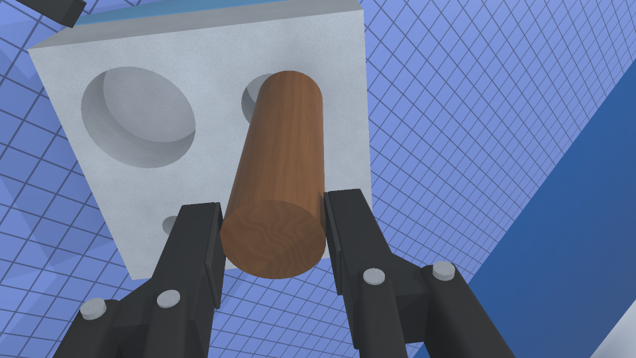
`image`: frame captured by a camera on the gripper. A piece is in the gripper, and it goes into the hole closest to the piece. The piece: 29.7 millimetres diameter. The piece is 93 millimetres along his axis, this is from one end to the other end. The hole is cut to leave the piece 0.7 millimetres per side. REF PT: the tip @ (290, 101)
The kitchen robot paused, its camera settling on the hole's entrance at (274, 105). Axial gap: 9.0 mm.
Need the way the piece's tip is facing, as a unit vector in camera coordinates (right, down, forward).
[0.00, -0.56, 0.83]
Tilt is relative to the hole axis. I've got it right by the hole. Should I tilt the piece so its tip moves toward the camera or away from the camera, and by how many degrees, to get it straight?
Tip away from the camera, 3°
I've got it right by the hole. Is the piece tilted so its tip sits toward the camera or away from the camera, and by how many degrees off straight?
Tip toward the camera, 3°
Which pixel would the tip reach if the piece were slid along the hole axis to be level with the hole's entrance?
(290, 94)
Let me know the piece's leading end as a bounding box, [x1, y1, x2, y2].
[257, 70, 322, 130]
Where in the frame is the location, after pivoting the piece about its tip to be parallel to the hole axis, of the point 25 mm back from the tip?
(290, 125)
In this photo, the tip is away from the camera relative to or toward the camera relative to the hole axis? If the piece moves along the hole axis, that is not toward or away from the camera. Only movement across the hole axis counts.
toward
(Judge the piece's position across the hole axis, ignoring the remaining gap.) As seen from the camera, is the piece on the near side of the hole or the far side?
near
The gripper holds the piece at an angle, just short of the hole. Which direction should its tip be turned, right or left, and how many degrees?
Left, 3 degrees
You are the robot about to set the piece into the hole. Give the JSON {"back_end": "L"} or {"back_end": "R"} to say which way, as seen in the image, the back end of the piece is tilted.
{"back_end": "L"}
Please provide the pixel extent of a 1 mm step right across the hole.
2.1
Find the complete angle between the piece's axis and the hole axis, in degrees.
4
